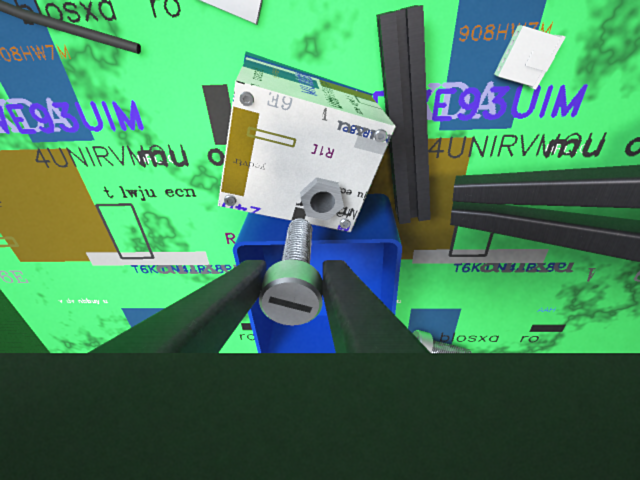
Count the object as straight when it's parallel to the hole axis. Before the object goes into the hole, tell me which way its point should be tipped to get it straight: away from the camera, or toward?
Toward

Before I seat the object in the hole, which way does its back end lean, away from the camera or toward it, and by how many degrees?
Toward the camera, by 6 degrees.

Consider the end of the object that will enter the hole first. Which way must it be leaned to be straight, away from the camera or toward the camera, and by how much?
Toward the camera, 6°

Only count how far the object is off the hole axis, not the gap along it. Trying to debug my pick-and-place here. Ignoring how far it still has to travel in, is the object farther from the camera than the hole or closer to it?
Farther

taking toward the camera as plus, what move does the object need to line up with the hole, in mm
+7.6 mm

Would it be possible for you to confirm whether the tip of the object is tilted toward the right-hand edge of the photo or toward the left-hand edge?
It is tilted toward the right-hand edge.

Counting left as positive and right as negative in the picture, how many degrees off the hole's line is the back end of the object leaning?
6°

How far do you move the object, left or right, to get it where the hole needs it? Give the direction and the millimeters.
12.6 mm right

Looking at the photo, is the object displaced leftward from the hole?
Yes
